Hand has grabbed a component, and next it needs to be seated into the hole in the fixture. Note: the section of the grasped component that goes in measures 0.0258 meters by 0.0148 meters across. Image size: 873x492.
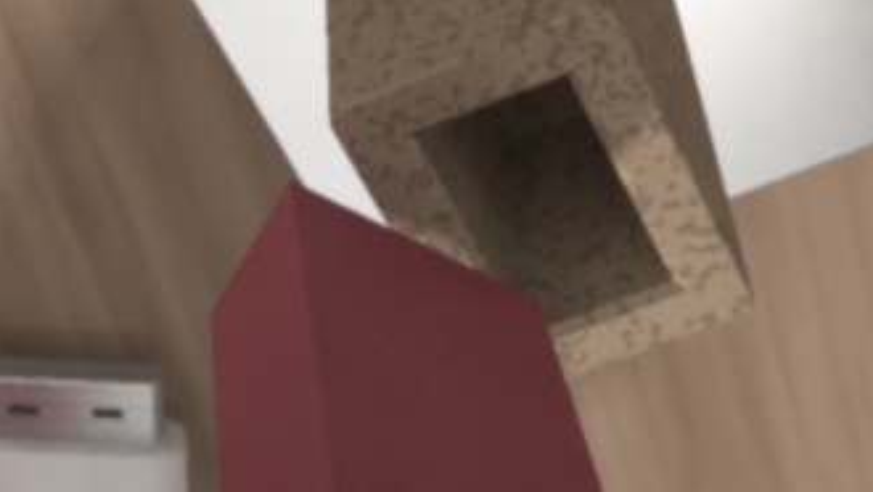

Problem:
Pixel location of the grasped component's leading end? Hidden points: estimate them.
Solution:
(374, 304)

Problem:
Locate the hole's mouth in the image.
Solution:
(547, 215)

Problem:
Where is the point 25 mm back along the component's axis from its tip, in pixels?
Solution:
(403, 451)

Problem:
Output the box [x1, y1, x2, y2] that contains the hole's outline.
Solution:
[414, 80, 675, 342]

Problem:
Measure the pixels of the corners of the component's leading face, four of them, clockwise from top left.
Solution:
(291, 183), (531, 299), (454, 421), (216, 309)

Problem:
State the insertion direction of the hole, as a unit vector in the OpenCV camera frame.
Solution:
[-0.03, -0.47, 0.88]

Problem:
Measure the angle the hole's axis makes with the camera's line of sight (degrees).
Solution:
39°

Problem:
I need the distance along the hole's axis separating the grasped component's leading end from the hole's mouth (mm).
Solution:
6.5 mm

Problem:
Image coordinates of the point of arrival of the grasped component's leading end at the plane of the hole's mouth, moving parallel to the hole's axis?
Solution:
(372, 258)

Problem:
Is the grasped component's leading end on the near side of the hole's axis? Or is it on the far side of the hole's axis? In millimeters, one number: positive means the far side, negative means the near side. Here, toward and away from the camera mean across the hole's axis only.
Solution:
3.0

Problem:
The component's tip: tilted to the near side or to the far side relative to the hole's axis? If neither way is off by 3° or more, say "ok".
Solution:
Far side

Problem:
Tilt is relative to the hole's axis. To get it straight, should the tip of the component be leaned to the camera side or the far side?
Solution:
Lean it 12° to the camera side.

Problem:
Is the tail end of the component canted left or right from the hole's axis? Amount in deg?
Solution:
Right, 5°

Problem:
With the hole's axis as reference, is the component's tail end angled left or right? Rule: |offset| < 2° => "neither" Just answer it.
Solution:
Right

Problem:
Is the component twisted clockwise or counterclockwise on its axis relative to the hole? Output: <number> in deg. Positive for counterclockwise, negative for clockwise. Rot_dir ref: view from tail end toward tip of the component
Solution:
35

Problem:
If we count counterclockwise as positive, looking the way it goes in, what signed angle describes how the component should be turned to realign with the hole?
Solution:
-35°
